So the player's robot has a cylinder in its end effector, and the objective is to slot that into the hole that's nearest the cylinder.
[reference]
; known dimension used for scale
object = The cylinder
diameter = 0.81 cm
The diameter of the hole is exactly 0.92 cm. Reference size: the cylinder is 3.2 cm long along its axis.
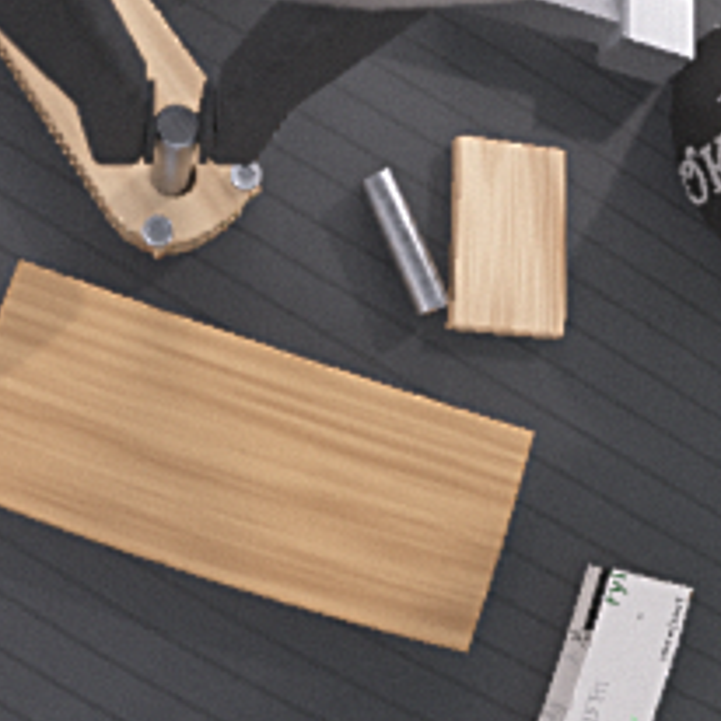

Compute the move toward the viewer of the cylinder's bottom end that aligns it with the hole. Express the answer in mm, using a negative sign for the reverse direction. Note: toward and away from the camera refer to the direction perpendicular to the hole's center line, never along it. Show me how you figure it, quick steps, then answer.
Bottom at [168, 175], hole at [174, 175]
Gap along the axis ≈ 1.1 mm
Pushed straight in, it lands at [168, 177]
Its miss has a component of 3.1 px toward the viewer
Scale that way ≈ 4.7 px/mm
Offset = 3.1 / 4.7 = 0.7 mm
Final answer: -0.7
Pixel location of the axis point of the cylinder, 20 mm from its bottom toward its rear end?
[174, 145]
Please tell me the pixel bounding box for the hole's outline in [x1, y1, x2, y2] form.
[151, 154, 196, 197]
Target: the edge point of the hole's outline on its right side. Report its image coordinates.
[196, 179]
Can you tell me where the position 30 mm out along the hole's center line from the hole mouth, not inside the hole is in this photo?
[184, 124]
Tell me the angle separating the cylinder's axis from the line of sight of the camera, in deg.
16
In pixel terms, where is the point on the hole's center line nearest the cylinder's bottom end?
[174, 173]
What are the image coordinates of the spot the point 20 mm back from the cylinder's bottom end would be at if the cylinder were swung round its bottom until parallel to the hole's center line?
[174, 143]
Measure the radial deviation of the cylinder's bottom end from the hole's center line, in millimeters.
1.4
